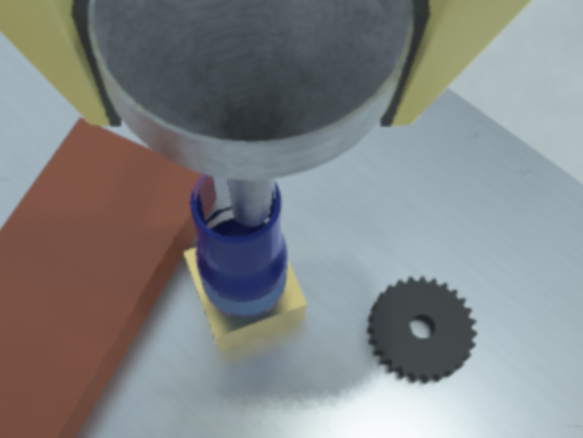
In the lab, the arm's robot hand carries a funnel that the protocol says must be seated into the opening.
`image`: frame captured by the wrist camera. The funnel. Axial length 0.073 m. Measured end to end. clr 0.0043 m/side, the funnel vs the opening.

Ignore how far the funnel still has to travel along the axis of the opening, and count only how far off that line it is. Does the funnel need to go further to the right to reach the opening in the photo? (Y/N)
N
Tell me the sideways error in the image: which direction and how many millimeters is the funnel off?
Right, 3.7 mm
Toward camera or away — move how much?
3.4 mm away from the camera.
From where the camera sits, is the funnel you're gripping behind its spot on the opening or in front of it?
In front
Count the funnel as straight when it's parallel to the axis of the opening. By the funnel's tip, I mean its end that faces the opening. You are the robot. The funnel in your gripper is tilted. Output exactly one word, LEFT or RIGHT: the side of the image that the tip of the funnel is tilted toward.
LEFT
